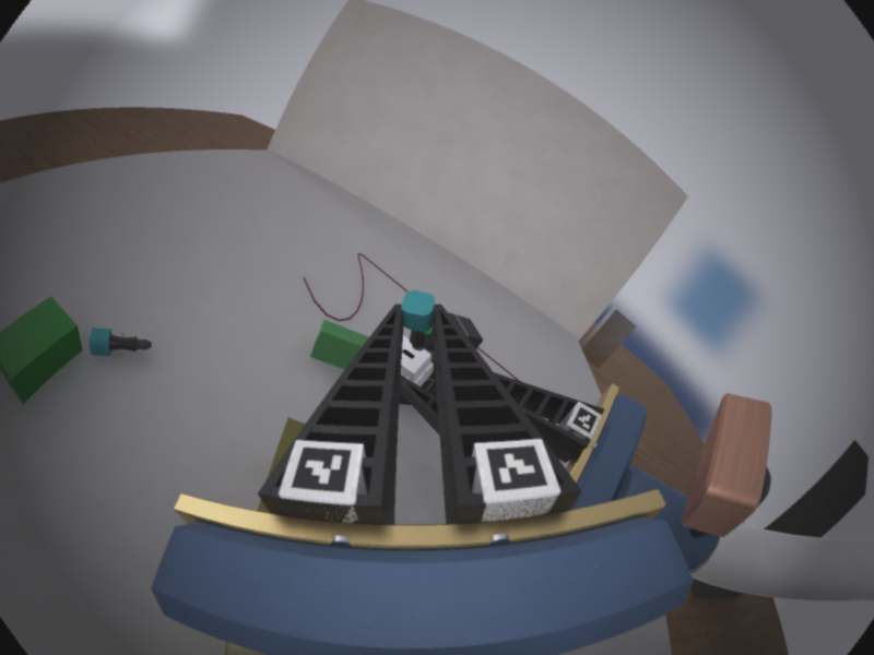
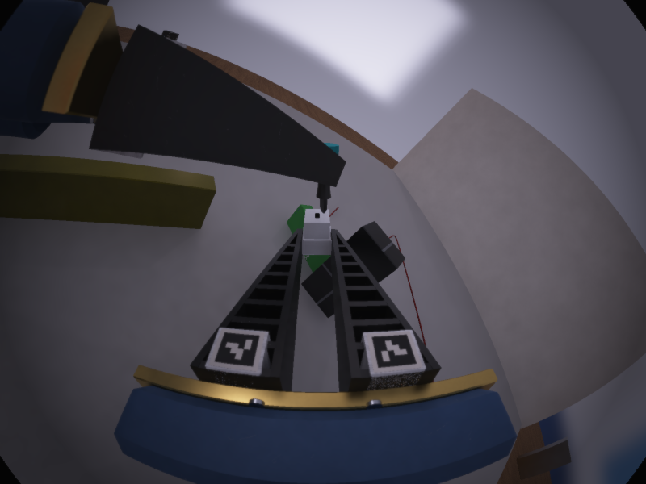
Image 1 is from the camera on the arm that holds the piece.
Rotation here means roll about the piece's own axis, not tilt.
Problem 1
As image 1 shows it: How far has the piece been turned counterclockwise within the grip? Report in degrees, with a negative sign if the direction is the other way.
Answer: -14
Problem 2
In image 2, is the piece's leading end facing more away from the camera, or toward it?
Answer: away
